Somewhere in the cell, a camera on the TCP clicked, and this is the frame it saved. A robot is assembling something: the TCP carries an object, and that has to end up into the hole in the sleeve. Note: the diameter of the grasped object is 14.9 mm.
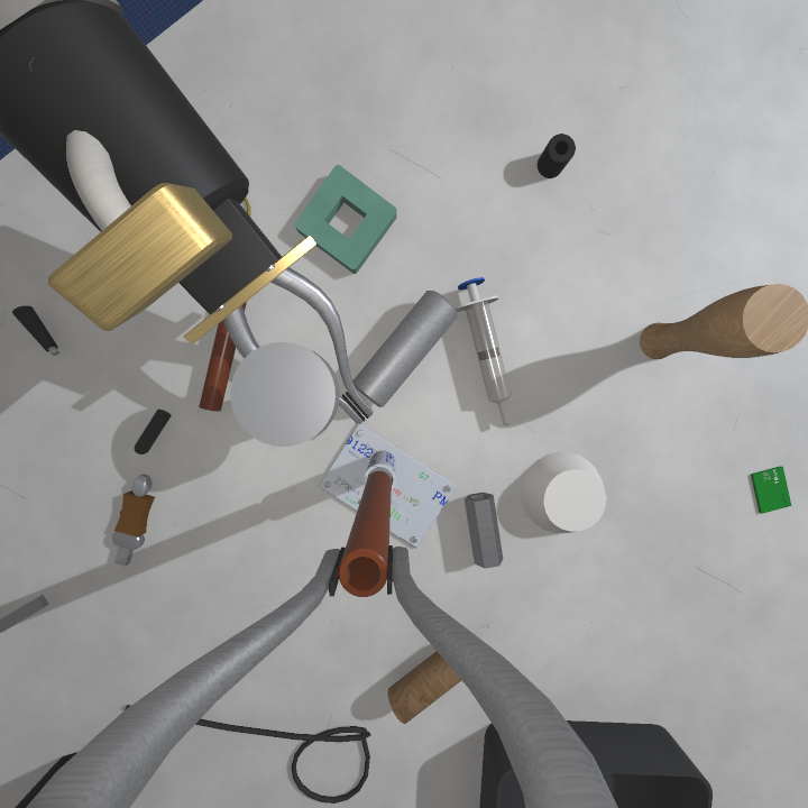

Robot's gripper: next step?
It's lined up and straight, so push it straight in.
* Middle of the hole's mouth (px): (380, 479)
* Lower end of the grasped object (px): (379, 483)
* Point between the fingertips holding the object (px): (367, 551)
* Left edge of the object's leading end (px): (366, 483)
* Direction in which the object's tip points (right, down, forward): [-0.01, -0.05, 1.00]

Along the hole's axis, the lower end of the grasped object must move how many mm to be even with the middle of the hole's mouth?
Can't tell exactly when looking along the axis: probably 3 to 27 mm. A look from the side would settle it.
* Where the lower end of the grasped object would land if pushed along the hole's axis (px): (379, 480)
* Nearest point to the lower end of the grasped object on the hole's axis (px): (379, 482)
